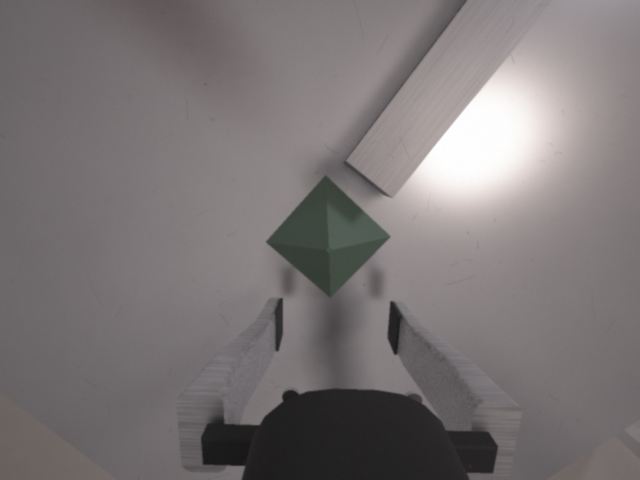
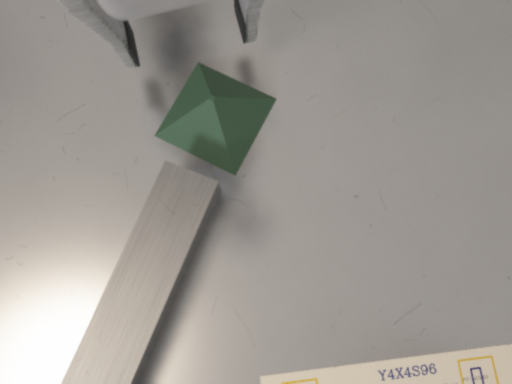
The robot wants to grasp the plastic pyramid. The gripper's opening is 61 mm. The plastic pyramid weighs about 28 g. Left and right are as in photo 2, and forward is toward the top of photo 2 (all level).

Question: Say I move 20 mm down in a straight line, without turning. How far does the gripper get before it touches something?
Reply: All the way
